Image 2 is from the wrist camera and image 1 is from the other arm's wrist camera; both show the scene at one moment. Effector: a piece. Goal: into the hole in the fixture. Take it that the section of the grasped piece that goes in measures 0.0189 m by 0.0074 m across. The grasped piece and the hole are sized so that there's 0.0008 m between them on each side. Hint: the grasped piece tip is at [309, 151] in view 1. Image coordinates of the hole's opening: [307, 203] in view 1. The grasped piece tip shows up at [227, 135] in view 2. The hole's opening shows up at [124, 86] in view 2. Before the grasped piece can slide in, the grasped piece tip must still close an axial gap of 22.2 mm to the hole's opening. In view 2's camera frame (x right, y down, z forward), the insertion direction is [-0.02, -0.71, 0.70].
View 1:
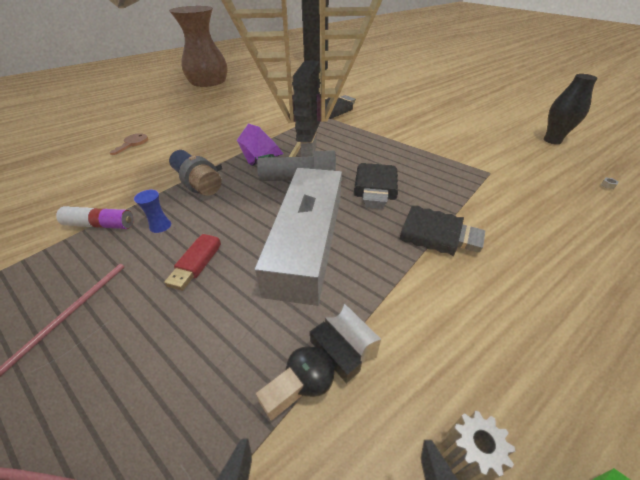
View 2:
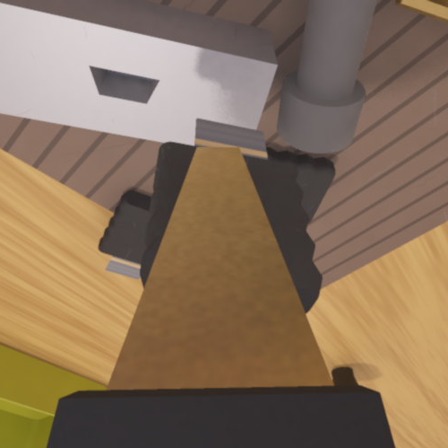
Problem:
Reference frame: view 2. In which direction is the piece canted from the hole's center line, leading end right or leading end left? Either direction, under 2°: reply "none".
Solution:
none
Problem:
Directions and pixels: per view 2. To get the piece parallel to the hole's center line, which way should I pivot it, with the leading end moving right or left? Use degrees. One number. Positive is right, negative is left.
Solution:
0
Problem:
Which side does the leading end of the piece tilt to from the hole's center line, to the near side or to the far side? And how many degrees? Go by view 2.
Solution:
0°
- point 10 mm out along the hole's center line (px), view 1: [306, 191]
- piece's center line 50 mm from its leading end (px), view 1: [306, 73]
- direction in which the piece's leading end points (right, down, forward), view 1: [0.01, 0.72, 0.69]
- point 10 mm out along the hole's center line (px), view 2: [118, 103]
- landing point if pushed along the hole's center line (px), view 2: [225, 95]
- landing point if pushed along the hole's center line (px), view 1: [310, 178]
